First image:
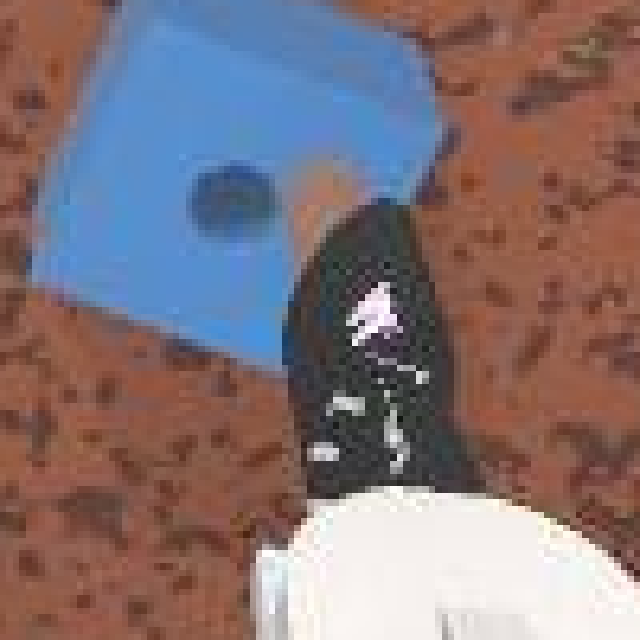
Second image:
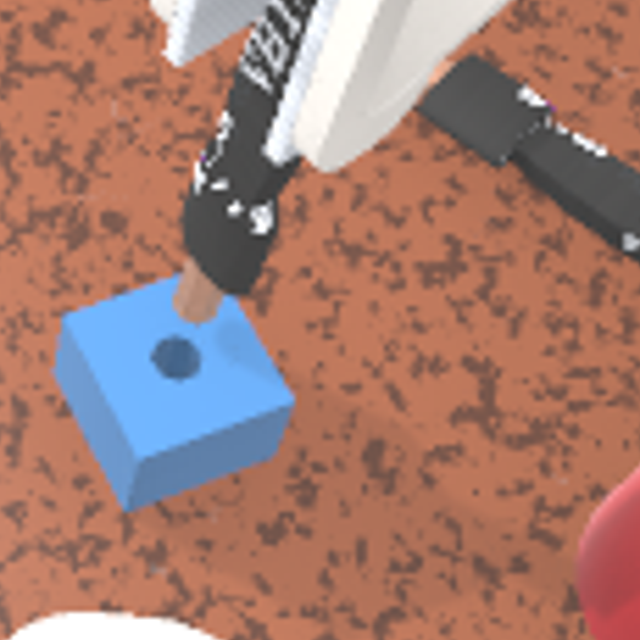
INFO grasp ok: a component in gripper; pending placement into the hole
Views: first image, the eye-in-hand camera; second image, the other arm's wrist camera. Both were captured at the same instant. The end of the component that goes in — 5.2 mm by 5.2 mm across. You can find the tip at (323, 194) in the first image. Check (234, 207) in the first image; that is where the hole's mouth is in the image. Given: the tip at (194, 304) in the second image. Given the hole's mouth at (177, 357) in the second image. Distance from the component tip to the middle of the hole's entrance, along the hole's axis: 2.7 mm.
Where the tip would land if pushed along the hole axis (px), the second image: (191, 317)
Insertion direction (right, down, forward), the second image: [-0.01, 0.60, 0.80]
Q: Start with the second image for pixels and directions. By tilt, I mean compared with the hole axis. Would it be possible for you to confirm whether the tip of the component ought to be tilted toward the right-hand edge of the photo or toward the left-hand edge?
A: It ought to be tilted toward the right-hand edge.
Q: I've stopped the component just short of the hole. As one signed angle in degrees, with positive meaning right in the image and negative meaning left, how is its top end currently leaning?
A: 3°
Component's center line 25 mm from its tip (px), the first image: (382, 434)
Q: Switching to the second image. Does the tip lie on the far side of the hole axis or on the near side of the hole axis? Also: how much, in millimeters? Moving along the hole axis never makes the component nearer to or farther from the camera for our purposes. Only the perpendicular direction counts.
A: Far side, 5.7 mm
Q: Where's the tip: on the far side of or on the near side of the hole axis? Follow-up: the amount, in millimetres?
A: Far side, 5.7 mm
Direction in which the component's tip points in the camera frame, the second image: [-0.07, 0.60, 0.80]
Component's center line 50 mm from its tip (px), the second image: (302, 34)
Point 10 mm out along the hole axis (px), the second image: (189, 313)
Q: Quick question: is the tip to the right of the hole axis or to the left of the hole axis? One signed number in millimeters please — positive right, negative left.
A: 0.3
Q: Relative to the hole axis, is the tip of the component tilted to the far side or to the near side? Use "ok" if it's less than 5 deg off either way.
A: ok
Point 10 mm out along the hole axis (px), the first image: (240, 285)
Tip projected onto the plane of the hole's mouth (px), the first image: (320, 174)
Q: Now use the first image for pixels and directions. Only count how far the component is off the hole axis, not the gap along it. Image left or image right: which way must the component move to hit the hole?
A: Image left
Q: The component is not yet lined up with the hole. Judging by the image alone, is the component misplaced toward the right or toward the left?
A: Toward the right
